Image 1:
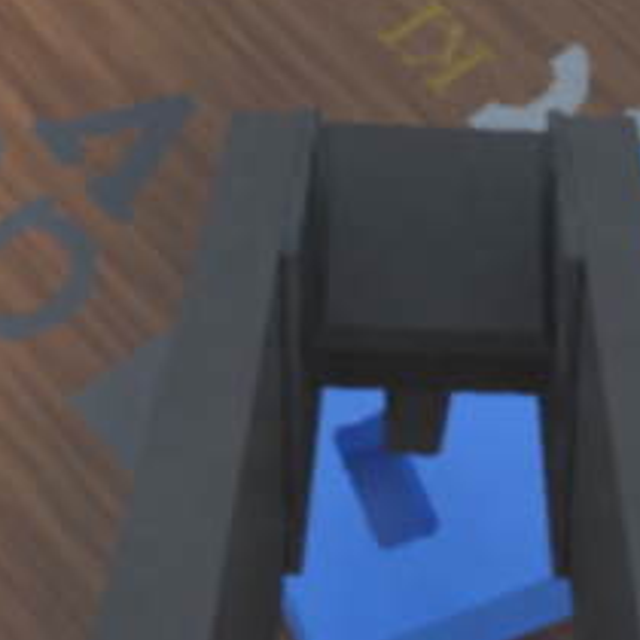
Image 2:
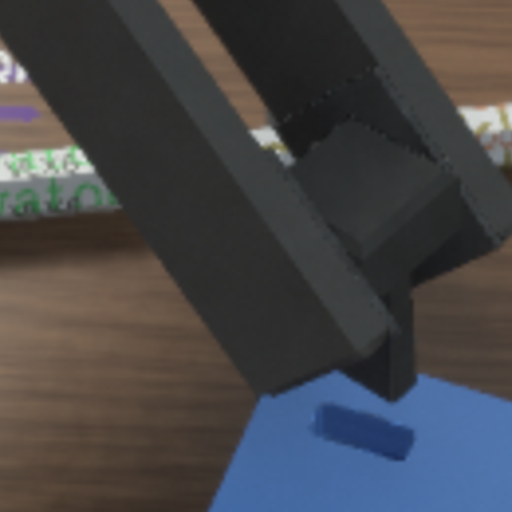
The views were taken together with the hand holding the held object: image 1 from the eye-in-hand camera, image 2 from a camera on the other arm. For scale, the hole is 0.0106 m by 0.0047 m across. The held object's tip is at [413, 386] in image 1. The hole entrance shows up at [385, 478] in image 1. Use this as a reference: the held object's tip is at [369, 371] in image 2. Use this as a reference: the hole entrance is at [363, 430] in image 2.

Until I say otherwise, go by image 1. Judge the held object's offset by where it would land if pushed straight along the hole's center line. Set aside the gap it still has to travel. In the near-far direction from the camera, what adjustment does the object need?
Move it nearer the camera.
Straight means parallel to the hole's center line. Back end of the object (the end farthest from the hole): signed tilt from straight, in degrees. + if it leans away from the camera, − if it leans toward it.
-8°
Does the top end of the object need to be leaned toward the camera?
No
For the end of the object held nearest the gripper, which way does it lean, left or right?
right
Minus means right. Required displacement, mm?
2.1 mm
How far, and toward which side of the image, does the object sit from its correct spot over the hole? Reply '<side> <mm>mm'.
right 2.1mm
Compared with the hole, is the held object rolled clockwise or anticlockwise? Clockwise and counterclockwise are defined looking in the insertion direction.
Clockwise
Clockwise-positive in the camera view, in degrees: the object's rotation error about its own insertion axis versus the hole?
23°
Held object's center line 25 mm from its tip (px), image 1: [433, 246]
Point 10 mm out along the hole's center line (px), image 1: [383, 419]
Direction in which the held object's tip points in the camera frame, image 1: [-0.05, 0.40, 0.92]
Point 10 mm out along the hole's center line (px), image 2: [372, 372]
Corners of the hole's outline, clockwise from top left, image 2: [323, 399], [417, 429], [403, 462], [308, 432]
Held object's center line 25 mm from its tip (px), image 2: [356, 197]
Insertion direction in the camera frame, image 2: [-0.01, 0.57, 0.82]
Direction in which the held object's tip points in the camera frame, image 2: [0.13, 0.61, 0.78]
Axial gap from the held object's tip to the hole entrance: 13.0 mm
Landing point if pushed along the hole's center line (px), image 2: [357, 447]
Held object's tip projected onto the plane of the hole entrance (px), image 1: [413, 466]
